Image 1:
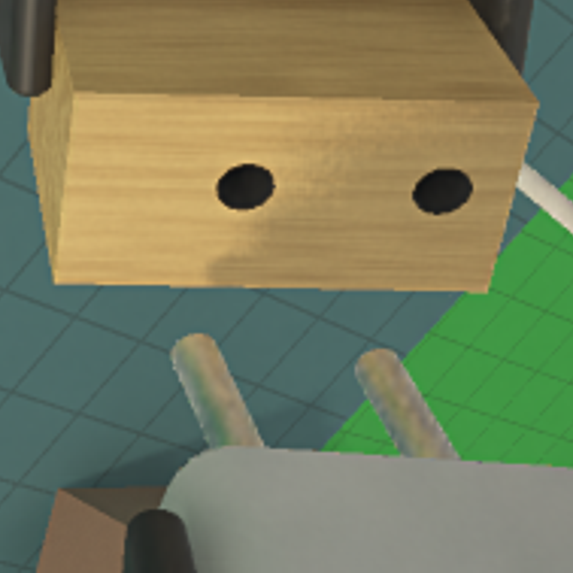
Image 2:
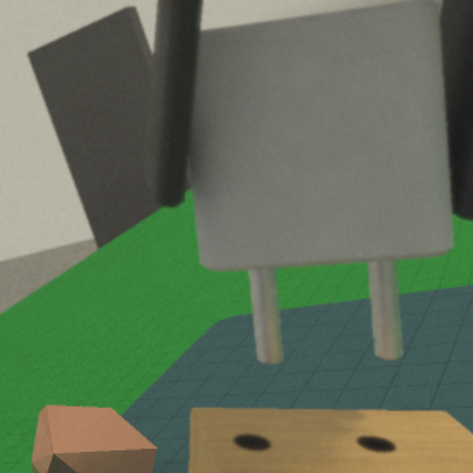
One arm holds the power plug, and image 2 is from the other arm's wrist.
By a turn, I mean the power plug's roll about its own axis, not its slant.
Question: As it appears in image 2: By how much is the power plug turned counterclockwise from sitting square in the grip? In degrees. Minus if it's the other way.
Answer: -12
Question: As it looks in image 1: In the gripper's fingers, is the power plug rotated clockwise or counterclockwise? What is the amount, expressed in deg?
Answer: 12 degrees clockwise
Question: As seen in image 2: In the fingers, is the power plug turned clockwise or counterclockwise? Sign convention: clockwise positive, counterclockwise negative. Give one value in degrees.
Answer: 12
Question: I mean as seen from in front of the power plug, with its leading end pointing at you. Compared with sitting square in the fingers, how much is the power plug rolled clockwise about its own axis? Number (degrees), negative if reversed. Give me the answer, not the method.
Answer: -12
